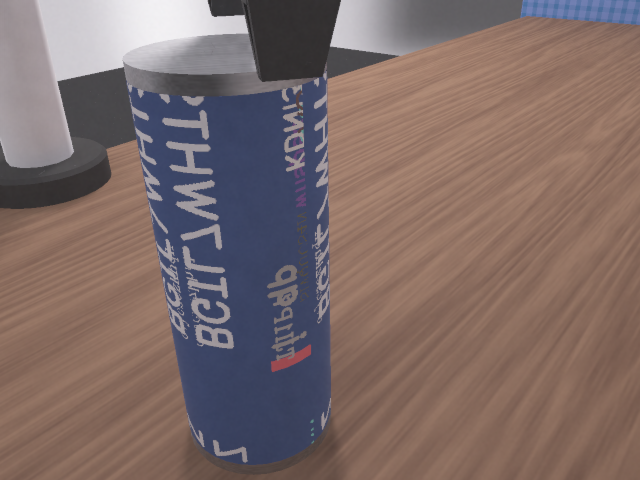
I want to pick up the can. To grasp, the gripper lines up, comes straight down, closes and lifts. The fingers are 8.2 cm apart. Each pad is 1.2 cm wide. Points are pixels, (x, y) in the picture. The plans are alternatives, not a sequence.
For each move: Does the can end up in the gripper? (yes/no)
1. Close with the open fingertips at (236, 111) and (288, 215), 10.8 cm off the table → yes
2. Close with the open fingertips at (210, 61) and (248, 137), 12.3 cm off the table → yes
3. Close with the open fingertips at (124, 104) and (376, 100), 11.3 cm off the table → no
